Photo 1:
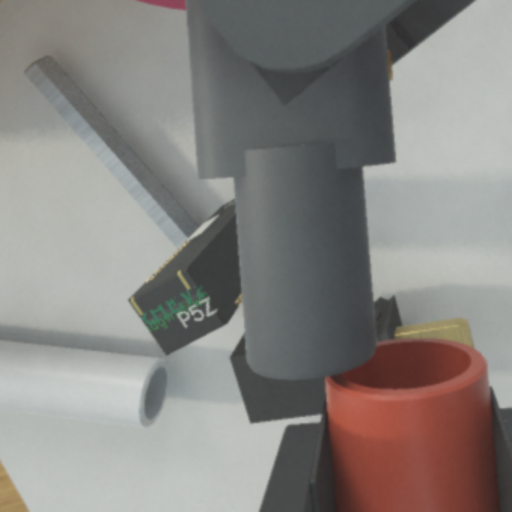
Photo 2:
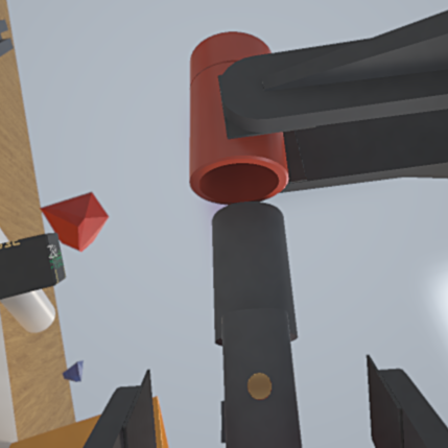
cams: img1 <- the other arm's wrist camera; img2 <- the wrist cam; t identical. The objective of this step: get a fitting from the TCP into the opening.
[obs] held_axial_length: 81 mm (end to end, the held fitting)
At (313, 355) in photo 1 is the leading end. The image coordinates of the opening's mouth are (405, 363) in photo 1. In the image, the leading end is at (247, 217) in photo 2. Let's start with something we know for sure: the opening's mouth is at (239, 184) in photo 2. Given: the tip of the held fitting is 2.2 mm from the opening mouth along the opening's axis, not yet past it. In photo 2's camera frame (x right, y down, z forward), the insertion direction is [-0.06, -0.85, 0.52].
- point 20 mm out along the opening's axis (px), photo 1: (392, 201)
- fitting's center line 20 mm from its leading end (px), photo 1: (300, 192)
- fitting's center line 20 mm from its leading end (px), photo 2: (254, 309)
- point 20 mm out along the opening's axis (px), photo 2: (245, 282)
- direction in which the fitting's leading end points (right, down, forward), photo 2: [-0.06, -0.85, 0.52]
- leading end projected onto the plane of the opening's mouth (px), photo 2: (246, 208)
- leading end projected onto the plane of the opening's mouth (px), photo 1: (314, 373)

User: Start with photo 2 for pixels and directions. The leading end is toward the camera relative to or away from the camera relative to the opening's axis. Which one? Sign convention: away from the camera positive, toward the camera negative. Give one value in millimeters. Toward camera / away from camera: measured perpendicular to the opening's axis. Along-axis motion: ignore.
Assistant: 11.2

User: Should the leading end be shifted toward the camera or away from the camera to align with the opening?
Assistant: toward

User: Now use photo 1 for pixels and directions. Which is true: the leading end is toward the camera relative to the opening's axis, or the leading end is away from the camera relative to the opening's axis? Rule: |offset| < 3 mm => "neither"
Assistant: neither
